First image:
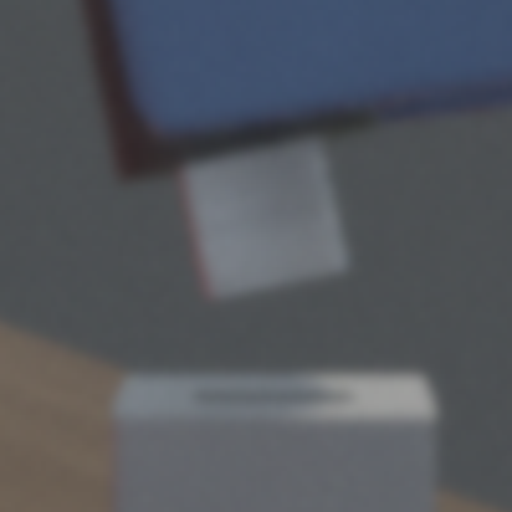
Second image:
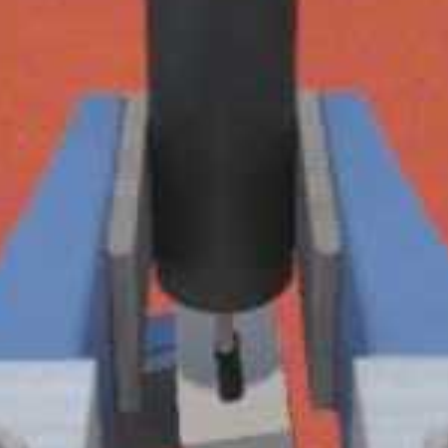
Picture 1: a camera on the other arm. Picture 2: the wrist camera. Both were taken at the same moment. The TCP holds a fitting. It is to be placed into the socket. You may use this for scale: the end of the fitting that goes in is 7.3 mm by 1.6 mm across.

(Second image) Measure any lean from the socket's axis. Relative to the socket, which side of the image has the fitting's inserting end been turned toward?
Left
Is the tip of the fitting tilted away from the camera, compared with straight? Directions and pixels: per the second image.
No
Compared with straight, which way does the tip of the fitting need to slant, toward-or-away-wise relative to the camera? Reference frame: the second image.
Away from the camera
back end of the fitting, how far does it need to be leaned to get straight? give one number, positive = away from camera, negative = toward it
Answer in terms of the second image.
-12°
